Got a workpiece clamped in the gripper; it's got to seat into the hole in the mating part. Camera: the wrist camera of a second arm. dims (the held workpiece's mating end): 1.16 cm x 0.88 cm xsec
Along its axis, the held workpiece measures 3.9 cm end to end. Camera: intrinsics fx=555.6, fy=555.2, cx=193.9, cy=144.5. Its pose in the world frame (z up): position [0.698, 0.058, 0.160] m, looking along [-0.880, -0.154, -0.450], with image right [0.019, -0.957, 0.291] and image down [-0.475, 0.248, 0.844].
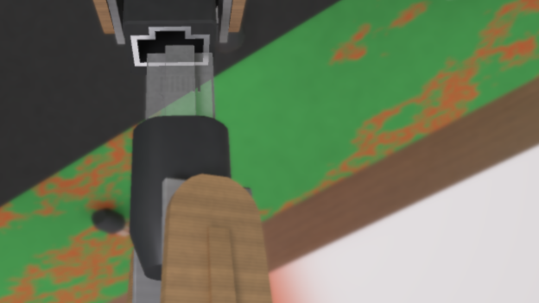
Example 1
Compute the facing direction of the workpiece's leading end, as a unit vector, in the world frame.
[0.00, -0.27, -0.96]
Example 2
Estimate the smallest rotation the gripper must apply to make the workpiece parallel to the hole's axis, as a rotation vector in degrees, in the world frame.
[0, 0, 0]
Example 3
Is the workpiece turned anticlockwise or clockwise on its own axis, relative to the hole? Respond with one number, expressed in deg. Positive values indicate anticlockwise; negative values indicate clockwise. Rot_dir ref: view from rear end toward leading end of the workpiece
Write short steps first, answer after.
Across its leading end, its midline runs from (148, 63) to (211, 63)
Matched to the hole, that would run from (148, 63) to (211, 63)
So it's rolled about 0°
Answer: 0
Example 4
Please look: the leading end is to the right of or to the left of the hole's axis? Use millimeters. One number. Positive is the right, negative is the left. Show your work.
Leading end at (180, 63), hole at (170, 50)
Gap along the axis ≈ 1.8 mm
Pushed straight in, it lands at (179, 55)
Its miss has a component of 9.0 px to the right
Scale that way ≈ 5.46 px/mm
Offset = 9.0 / 5.46 = 1.6 mm
Answer: 1.6
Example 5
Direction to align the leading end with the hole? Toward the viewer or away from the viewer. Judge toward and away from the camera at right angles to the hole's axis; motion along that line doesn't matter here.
Toward
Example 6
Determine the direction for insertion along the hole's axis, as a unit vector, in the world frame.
[0.00, -0.27, -0.96]
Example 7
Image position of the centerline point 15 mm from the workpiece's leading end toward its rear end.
(180, 134)
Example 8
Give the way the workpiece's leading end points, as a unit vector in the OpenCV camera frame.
[-0.02, -0.88, 0.48]
